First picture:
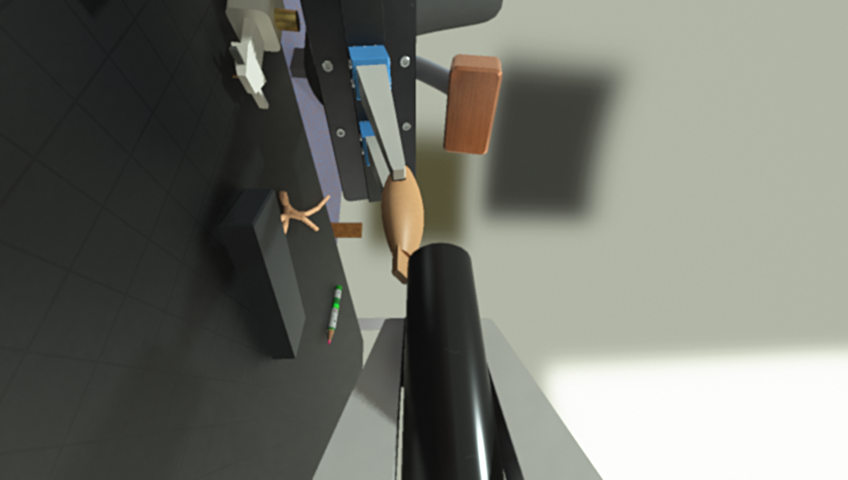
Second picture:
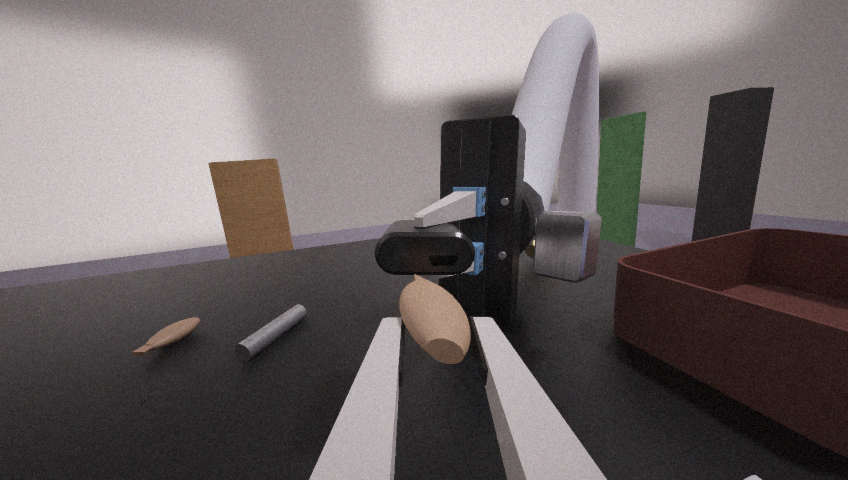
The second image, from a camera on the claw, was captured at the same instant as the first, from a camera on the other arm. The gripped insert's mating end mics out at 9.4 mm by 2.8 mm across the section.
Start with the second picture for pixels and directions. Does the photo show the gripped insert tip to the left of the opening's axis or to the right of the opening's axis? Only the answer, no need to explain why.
Left
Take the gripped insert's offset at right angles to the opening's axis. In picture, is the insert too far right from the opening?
No
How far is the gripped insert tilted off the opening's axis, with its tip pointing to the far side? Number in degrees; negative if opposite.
-2
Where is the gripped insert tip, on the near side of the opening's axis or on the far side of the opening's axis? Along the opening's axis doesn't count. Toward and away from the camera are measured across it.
Far side
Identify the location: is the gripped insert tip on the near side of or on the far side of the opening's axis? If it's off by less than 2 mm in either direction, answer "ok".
Far side
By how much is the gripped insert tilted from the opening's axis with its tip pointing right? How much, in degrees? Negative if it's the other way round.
-3
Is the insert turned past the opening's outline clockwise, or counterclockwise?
clockwise
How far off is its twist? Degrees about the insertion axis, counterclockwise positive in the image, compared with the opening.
-27
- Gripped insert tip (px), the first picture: [401, 278]
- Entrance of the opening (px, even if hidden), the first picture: [429, 268]
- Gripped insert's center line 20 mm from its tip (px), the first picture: [402, 225]
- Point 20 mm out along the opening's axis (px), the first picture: [427, 216]
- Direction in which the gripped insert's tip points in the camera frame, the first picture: [0.03, 0.78, -0.62]
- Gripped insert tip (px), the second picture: [424, 282]
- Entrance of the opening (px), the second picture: [443, 260]
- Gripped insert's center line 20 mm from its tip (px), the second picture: [430, 303]
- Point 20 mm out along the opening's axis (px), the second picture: [449, 275]
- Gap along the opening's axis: 1.8 mm
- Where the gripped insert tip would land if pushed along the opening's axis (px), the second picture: [423, 281]
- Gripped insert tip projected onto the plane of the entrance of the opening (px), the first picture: [401, 283]
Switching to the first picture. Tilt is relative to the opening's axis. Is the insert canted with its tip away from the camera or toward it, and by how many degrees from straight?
Tip away from the camera, 4°
